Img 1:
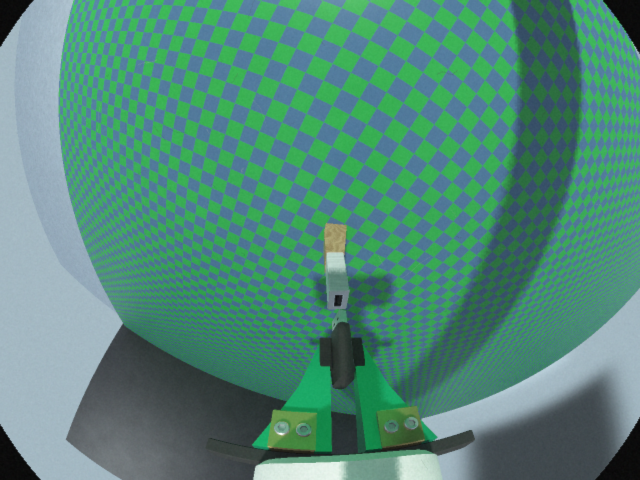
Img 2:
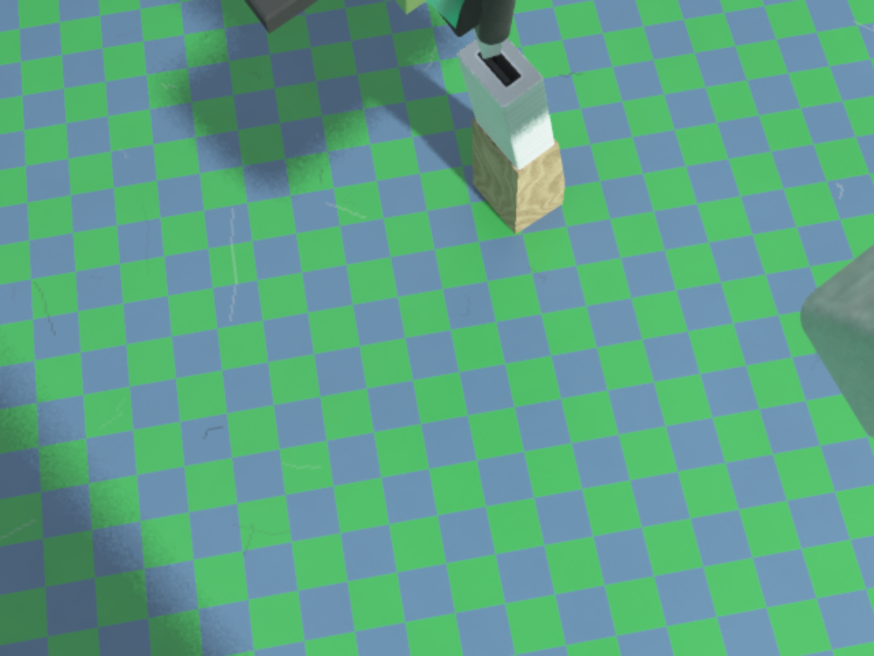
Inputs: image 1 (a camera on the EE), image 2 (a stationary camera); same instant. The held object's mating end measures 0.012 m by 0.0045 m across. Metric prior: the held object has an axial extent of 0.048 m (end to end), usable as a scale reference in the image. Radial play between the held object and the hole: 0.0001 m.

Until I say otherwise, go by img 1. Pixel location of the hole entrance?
(338, 300)

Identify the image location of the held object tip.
(338, 316)

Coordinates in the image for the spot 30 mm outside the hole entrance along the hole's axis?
(342, 343)

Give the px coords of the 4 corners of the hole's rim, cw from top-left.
(335, 294), (342, 294), (341, 306), (333, 306)

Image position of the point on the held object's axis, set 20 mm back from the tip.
(340, 340)

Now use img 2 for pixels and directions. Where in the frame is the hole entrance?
(499, 65)

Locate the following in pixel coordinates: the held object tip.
(484, 33)

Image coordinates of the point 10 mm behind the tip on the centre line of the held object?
(486, 16)

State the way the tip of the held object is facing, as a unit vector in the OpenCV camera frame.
[-0.01, 0.16, 0.99]

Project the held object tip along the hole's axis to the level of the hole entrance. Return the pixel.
(489, 54)

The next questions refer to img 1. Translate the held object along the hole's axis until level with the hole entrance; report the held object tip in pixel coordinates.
(337, 304)

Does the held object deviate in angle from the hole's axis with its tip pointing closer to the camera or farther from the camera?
farther

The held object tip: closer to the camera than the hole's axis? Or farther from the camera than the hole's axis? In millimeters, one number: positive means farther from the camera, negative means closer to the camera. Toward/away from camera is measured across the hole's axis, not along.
4.0

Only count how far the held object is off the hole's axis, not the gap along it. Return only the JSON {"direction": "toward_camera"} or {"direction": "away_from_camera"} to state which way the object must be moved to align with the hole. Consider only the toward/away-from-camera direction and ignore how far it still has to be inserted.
{"direction": "toward_camera"}

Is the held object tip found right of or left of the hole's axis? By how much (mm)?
0.5 mm left

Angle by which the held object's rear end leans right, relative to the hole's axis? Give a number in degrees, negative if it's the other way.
-1

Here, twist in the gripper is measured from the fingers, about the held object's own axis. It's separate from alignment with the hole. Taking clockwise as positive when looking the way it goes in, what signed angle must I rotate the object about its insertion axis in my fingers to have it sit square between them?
-19°

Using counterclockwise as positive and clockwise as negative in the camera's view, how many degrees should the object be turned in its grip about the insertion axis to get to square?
+19°

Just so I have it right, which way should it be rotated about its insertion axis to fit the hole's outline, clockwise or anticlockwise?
Anticlockwise

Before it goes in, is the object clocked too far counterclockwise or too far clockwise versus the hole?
clockwise
